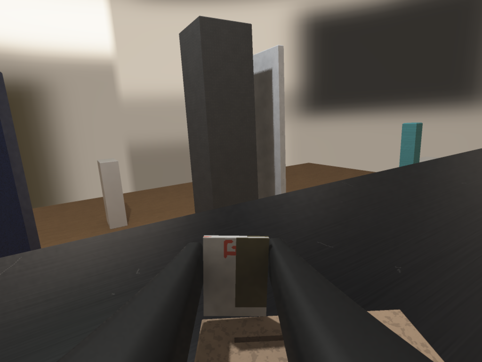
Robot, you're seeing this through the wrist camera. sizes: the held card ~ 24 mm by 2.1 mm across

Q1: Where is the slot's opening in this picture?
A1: (268, 338)
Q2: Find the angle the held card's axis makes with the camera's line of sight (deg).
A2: 54°
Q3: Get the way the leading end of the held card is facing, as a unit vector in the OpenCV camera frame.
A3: [-0.02, 0.98, 0.19]
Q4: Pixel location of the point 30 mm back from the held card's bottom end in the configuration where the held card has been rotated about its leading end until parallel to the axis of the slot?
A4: (230, 242)
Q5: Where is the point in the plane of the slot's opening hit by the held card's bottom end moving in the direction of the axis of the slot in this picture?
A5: (235, 318)
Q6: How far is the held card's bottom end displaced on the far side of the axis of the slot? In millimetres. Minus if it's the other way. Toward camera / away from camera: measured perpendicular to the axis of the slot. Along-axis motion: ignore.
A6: 11
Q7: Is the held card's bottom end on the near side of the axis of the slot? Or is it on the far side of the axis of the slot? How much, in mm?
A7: far side, 11 mm
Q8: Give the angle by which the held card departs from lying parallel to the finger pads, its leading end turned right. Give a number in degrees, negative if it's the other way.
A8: -4
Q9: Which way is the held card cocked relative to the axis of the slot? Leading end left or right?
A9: left
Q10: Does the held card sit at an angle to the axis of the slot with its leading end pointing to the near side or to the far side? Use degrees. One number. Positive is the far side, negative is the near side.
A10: -2
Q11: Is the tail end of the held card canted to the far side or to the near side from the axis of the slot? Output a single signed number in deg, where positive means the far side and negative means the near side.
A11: 2
